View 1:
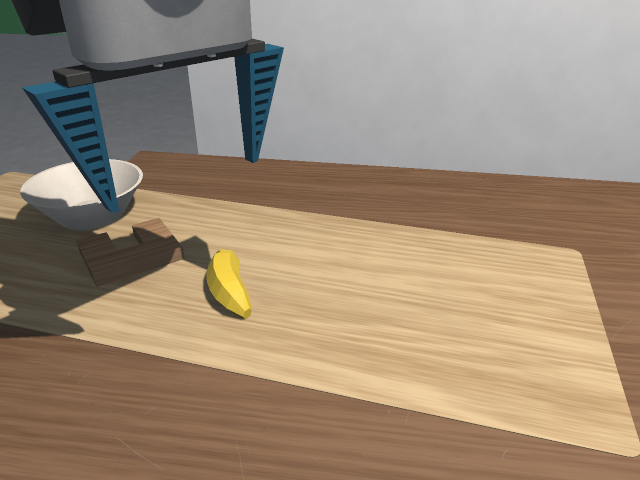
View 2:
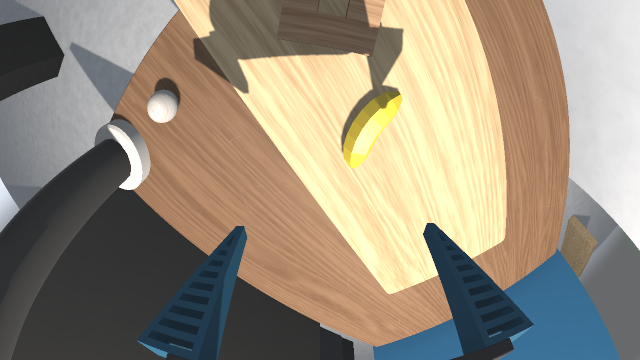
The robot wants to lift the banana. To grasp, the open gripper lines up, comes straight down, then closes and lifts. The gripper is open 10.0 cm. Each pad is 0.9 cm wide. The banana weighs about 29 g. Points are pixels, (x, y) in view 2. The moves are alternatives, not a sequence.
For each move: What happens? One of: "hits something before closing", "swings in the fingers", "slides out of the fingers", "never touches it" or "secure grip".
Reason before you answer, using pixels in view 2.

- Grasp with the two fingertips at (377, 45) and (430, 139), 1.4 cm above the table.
Way in: clear.
Between the pads: nothing. They close 0.6 cm to the side of it.
Answer: never touches it

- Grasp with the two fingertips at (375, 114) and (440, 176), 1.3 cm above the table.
Way in: a finger hits the banana at (372, 119).
Answer: hits something before closing
